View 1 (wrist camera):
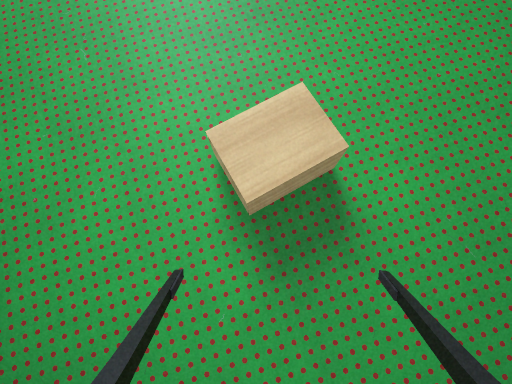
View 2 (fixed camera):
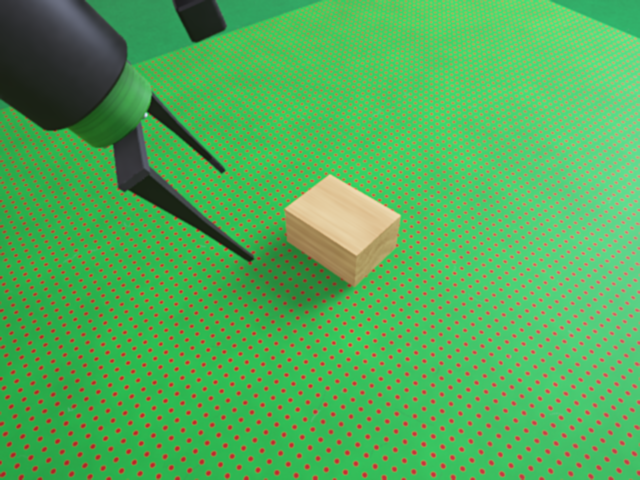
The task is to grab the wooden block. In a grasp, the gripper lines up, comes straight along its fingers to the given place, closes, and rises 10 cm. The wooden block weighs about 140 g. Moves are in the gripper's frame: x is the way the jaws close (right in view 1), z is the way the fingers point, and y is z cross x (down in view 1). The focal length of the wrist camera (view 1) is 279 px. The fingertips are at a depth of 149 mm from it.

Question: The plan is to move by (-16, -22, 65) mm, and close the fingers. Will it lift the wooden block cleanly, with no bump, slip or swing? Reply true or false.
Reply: false
